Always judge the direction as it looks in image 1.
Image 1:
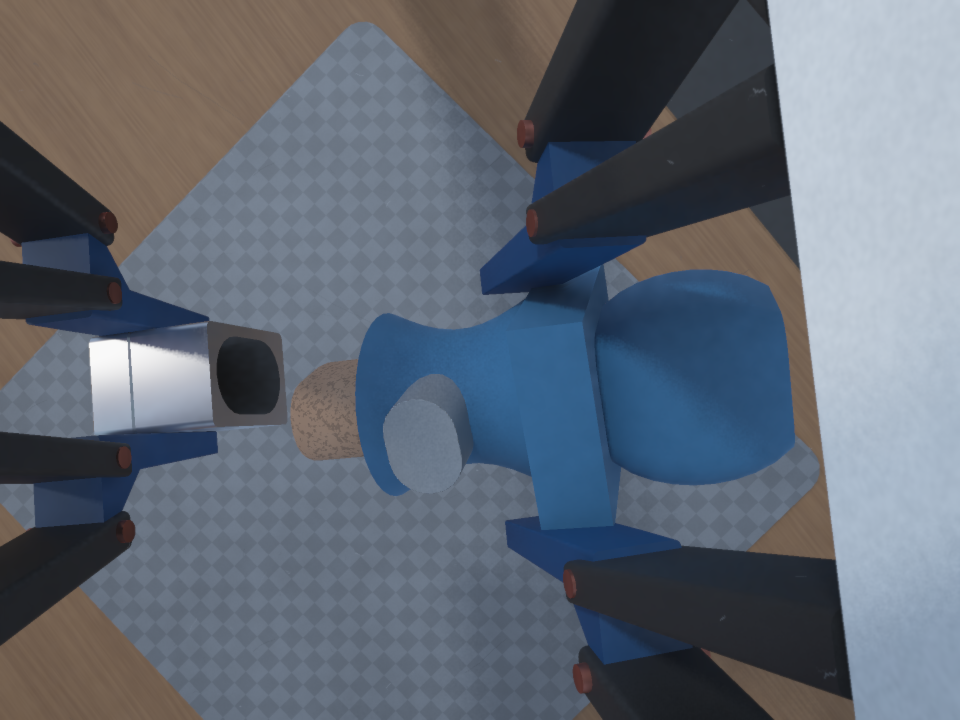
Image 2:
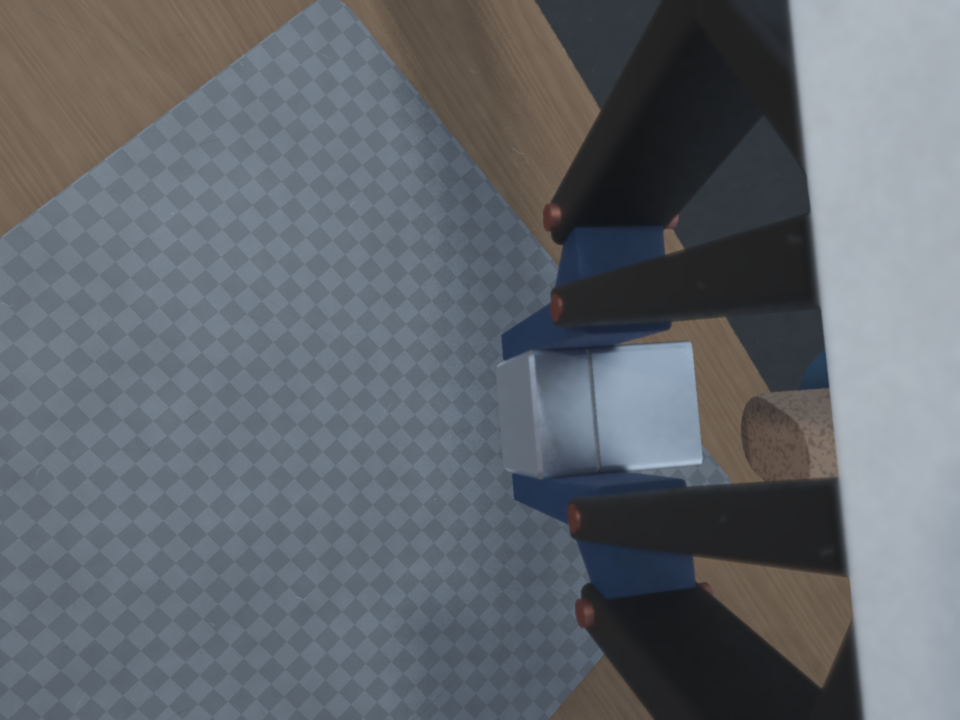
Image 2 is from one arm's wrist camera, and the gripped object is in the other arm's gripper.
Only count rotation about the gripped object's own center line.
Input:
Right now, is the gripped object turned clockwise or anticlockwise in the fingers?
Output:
Anticlockwise
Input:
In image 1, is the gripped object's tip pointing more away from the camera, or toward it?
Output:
Away
